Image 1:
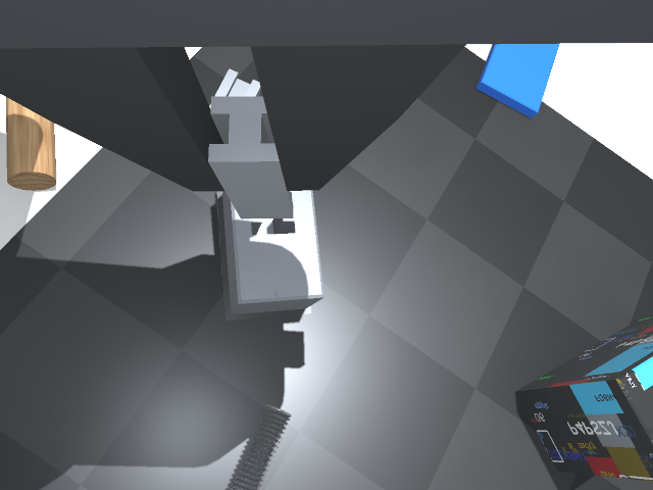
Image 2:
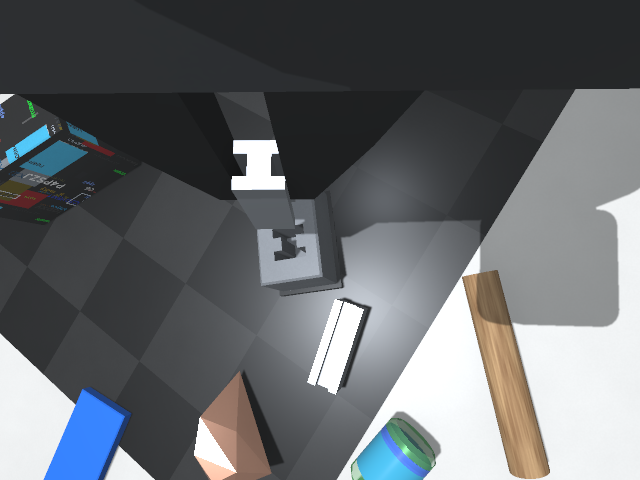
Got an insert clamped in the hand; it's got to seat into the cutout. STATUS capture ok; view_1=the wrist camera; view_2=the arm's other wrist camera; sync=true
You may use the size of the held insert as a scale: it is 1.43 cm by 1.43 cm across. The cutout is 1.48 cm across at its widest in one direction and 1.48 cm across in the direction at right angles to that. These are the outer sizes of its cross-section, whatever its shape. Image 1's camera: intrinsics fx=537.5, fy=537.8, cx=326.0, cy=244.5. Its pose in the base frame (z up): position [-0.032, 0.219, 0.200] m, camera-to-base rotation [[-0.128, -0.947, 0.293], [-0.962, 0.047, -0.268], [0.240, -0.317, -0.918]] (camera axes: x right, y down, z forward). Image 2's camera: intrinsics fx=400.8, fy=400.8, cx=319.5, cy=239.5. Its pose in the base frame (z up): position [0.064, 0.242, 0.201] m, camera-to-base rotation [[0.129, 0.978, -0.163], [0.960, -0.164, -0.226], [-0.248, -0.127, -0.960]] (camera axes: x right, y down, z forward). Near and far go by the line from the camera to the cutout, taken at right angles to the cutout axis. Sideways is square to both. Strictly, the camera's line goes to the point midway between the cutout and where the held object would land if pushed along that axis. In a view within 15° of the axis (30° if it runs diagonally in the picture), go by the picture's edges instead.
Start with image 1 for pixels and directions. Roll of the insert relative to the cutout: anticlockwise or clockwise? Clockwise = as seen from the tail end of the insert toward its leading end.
clockwise
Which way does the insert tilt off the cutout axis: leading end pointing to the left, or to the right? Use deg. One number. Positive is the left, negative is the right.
-13
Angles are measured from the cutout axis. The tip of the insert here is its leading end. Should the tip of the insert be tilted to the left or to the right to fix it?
The tip should be tilted to the left.
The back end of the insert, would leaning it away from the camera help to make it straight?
Yes
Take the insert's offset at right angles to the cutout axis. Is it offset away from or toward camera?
Toward
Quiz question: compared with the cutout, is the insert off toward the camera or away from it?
Toward it
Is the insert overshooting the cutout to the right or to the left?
left
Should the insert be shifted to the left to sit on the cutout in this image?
No
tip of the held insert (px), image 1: (267, 193)
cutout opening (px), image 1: (272, 213)
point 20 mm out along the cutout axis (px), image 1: (282, 193)
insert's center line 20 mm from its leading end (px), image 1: (258, 166)
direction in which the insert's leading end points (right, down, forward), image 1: [0.00, 0.23, 0.97]
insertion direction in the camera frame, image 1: [-0.25, 0.24, 0.94]
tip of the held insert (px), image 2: (275, 210)
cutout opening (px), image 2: (288, 242)
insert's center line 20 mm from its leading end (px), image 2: (268, 191)
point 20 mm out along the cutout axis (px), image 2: (272, 232)
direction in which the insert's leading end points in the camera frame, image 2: [0.00, 0.23, 0.97]
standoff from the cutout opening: 32.7 mm
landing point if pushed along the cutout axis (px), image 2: (302, 230)
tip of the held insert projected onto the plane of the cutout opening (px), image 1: (253, 226)
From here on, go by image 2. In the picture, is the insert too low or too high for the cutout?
It's too high in the picture.
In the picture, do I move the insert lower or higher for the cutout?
Move it lower in the picture.
